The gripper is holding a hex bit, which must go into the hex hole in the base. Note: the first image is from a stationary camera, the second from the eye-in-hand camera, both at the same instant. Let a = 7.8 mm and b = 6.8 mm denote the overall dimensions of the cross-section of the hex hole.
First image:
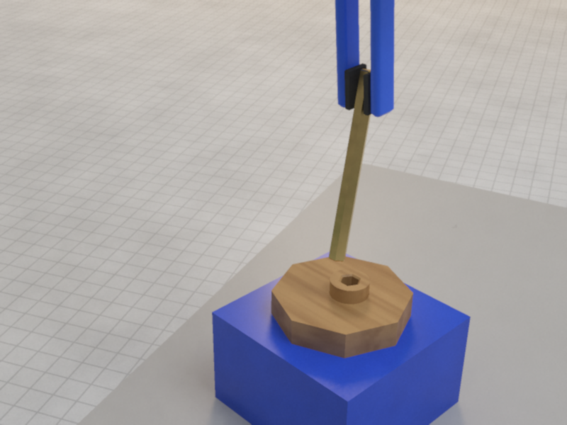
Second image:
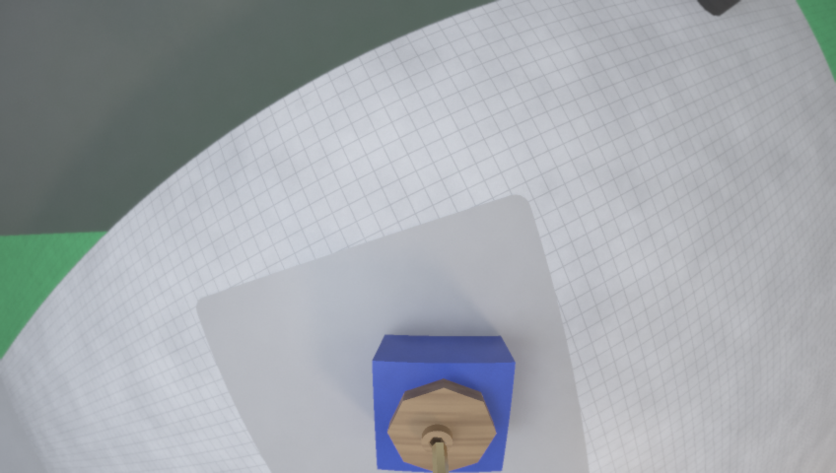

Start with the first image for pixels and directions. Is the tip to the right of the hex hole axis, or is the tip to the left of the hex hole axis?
Left
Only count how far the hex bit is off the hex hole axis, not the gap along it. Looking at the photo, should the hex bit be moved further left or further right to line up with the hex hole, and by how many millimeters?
Further right, 6 mm
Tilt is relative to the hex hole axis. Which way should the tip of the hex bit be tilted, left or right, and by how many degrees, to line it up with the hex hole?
Right, 7 degrees
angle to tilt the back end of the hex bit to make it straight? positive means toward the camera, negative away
+13°
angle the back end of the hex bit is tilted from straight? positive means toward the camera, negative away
-13°
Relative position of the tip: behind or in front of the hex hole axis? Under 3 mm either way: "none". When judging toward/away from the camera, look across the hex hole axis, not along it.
In front
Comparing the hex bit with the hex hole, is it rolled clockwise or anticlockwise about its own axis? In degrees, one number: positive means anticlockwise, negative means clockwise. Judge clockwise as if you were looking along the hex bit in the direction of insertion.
0
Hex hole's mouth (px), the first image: (349, 279)
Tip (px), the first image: (336, 259)
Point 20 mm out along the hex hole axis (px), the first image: (352, 236)
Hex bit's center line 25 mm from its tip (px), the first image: (347, 196)
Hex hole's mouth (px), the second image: (437, 443)
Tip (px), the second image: (439, 445)
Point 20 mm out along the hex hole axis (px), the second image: (436, 467)
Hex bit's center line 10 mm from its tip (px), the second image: (440, 462)
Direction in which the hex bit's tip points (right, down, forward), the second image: [0.00, -0.28, 0.96]
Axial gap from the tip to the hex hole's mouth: 12 mm
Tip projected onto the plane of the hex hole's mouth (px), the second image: (439, 431)
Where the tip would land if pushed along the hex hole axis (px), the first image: (335, 285)
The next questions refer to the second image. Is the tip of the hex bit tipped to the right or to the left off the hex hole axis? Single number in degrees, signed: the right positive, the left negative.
-3
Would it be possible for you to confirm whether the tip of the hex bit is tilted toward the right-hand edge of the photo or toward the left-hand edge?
It is tilted toward the left-hand edge.
